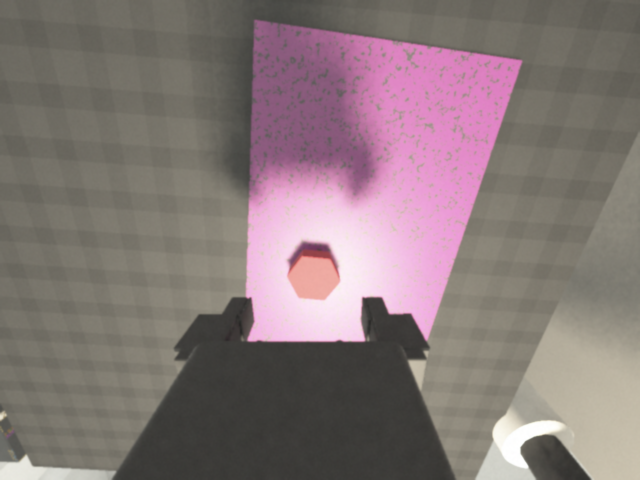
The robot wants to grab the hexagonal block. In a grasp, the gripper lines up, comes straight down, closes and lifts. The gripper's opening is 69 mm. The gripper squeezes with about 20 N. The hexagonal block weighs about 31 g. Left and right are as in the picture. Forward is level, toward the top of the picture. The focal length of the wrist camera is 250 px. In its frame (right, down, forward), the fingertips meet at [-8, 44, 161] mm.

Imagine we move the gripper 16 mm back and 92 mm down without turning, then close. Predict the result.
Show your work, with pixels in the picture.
Open fingertips: [278, 267] and [346, 267]
Their height above the table: 8 mm
Way in: clear.
The fingers overlap it by 11 mm from their tips.
Width at the pads: 51 mm
Once gripped, the pads press on it about 10° from head-on.
Weight: about 31 g
Center of mass: [314, 274], 8 mm horizontally from the middle of where it's gripped
The pads can hold that.
Answer: It's held firmly, and lifts cleanly.
